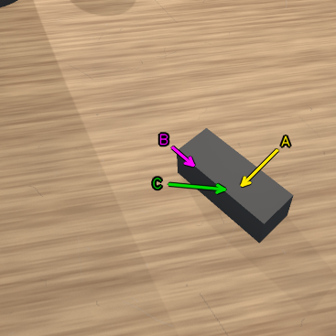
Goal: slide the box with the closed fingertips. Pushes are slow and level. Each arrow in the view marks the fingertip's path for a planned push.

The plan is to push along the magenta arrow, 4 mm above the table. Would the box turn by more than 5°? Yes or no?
No
